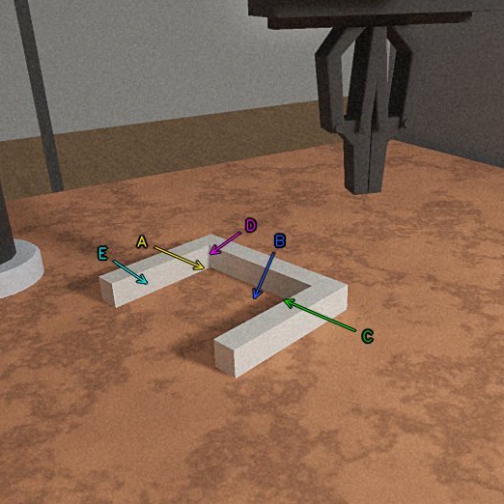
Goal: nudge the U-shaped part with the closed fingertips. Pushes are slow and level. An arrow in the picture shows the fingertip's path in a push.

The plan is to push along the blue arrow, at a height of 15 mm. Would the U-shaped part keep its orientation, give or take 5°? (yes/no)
no

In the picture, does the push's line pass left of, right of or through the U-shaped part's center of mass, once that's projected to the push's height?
Right of it

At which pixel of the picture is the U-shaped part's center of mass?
(236, 285)

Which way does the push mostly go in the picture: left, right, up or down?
down

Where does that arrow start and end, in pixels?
From (273, 253) to (254, 297)
